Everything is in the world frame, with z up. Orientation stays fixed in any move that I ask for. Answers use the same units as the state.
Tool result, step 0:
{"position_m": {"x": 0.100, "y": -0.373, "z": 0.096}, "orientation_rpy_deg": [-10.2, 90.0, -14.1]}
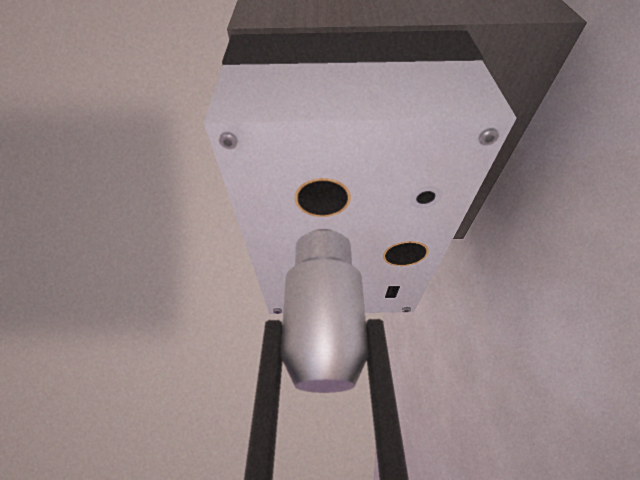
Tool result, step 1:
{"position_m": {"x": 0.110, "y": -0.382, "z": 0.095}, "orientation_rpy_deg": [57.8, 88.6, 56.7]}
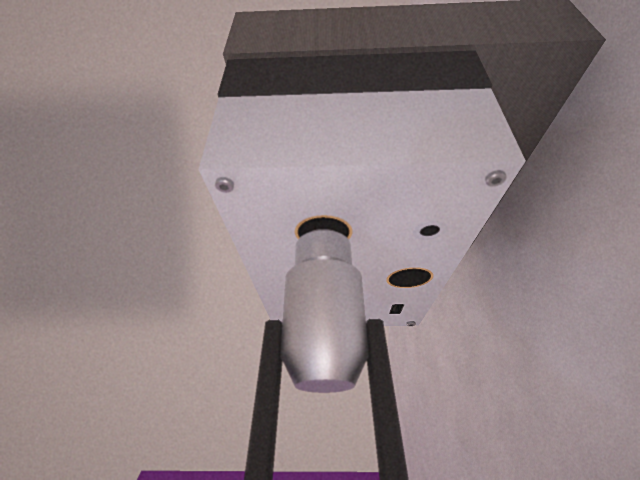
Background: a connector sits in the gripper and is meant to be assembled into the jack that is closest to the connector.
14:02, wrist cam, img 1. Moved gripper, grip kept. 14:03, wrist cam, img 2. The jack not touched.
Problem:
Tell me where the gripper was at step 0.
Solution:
{"x": 0.100, "y": -0.373, "z": 0.096}
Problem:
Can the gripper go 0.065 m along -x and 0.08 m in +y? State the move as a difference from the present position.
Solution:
{"x": -0.065, "y": 0.080, "z": 0.000}
